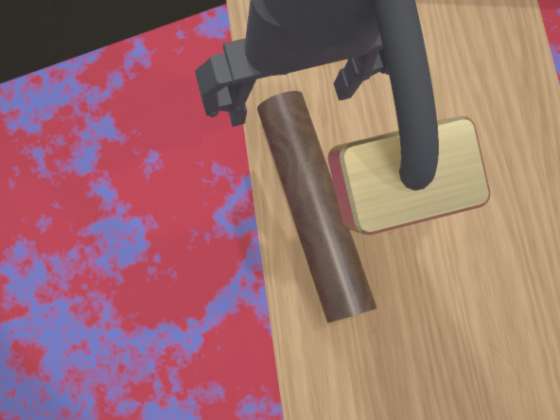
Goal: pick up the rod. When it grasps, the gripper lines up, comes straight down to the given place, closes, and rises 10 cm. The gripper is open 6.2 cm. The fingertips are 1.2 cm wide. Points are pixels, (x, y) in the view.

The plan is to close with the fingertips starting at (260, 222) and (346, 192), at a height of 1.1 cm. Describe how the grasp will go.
It's held firmly, and lifts cleanly.
